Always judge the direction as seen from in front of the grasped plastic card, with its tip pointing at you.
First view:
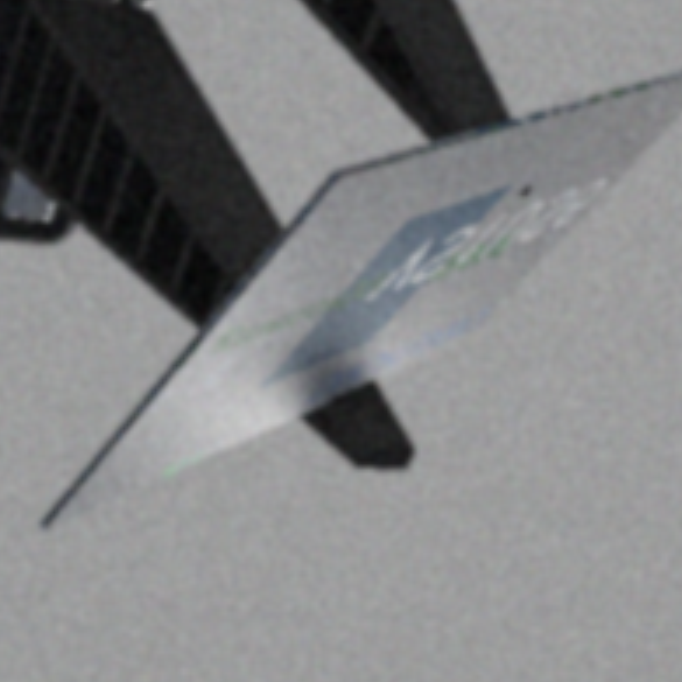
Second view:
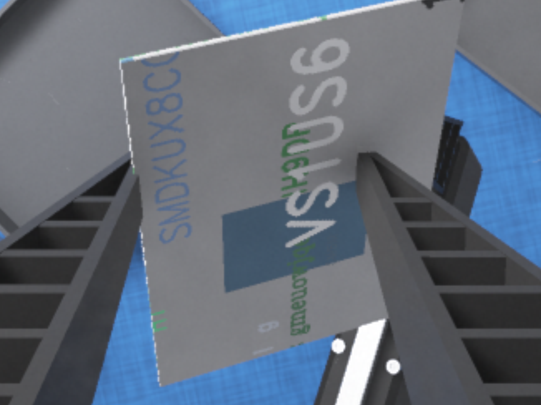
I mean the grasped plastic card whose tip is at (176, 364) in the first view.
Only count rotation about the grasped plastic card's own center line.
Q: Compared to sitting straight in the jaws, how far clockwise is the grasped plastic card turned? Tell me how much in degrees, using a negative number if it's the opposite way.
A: 18

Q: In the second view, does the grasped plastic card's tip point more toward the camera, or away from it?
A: Away

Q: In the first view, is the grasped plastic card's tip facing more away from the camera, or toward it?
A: Toward

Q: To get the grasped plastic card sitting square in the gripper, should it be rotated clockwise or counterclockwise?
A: Counterclockwise
